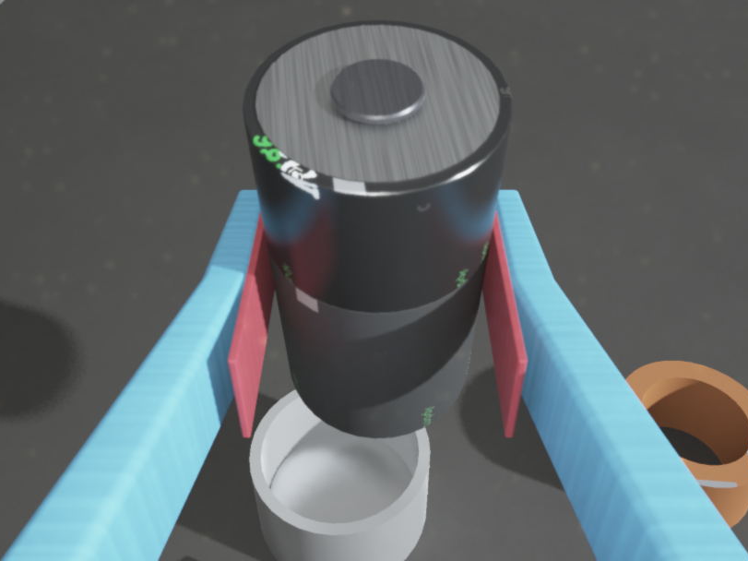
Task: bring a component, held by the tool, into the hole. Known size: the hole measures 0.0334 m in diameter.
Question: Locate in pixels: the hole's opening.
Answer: x=340, y=448
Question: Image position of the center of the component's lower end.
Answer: x=378, y=354
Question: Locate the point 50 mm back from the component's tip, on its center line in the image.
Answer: x=378, y=159
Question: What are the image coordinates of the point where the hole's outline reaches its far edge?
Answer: x=339, y=385
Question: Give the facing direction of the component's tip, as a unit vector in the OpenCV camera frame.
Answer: [0.00, 0.67, 0.74]
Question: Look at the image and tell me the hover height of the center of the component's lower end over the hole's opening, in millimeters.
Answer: 31.3 mm
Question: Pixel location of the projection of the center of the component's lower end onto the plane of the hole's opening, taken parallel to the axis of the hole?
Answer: x=379, y=454
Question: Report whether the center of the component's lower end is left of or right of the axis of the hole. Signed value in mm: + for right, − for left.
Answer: 8.2
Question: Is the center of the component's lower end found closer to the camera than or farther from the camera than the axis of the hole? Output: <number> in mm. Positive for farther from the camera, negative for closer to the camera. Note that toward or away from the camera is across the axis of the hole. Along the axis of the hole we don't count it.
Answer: -1.8
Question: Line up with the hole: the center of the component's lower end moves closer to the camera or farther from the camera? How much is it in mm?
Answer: Farther, 1.8 mm
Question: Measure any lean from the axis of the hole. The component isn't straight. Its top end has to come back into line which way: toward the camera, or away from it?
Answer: away
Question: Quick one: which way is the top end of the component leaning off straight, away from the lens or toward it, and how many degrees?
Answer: Toward the lens, 11°
